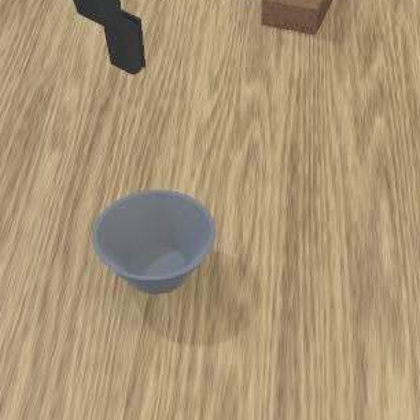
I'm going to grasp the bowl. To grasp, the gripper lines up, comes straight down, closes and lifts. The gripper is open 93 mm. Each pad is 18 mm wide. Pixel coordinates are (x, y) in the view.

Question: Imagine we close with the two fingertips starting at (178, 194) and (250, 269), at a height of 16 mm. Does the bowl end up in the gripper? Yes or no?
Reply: No
